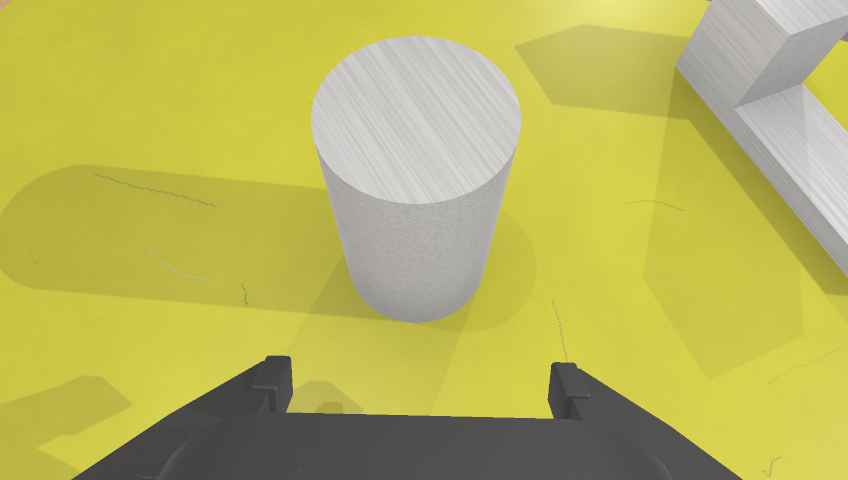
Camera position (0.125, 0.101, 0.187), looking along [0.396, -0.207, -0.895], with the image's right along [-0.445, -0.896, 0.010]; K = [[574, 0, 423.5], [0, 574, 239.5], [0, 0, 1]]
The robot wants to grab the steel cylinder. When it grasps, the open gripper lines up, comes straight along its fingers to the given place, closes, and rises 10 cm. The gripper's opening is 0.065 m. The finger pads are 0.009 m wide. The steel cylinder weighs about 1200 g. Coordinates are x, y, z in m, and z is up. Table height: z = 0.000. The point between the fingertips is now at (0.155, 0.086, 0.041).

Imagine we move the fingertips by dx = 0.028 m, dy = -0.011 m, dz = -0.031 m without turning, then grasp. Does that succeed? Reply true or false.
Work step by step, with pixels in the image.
Open fingertips: (312, 306) and (511, 311)
Their height above the table: 0.010 m
Way in: clear.
The fingers overlap it by 0.006 m from their tips.
They meet a corner or a slope.
That's too steep for friction to hold.
Answer: false
